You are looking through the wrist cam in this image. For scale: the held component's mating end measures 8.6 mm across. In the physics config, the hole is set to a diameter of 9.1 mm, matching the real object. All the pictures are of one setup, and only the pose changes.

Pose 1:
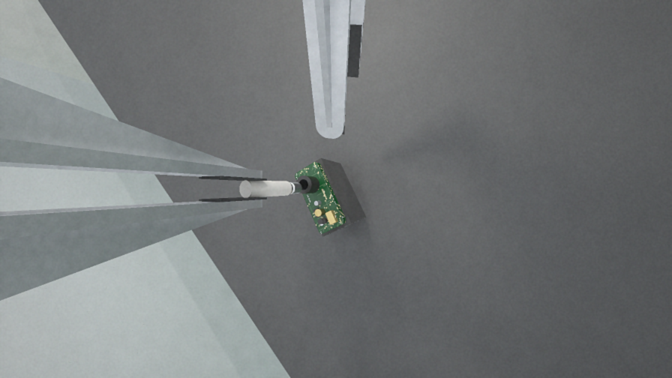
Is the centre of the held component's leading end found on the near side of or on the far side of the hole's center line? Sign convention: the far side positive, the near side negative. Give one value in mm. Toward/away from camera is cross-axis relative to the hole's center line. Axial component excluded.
0.9
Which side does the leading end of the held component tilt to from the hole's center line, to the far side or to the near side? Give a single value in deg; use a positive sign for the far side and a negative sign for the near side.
-5
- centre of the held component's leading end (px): (297, 188)
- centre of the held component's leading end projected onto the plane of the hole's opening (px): (302, 188)

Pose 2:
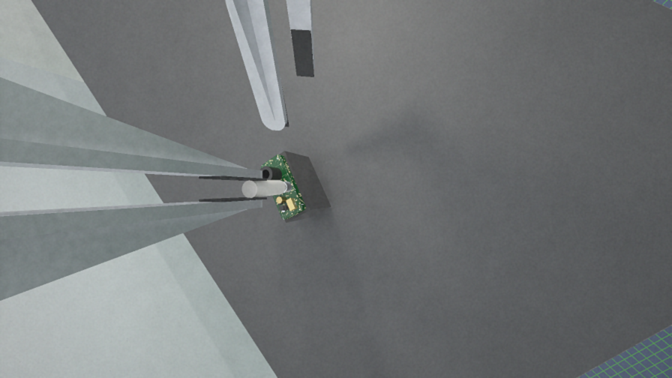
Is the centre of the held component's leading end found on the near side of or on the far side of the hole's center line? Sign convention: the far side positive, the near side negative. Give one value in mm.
-31.9
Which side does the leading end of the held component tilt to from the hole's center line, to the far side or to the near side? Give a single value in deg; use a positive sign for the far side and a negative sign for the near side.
9
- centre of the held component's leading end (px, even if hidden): (287, 186)
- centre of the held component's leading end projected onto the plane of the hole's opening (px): (294, 187)

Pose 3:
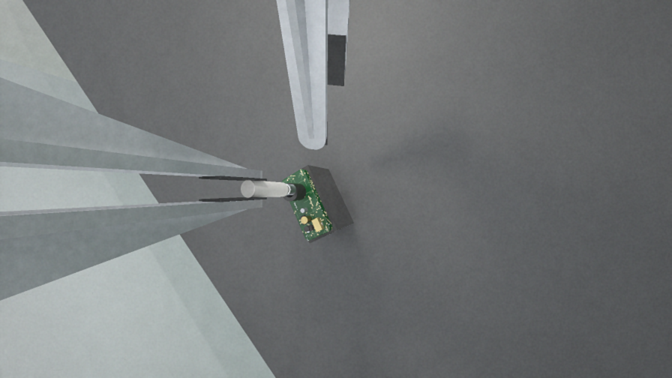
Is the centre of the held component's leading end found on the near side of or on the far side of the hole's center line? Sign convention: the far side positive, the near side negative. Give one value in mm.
-3.9
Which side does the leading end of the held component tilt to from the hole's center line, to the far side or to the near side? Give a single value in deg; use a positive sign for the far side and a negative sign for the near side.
2
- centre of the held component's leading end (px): (291, 189)
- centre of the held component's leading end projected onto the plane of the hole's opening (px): (293, 189)
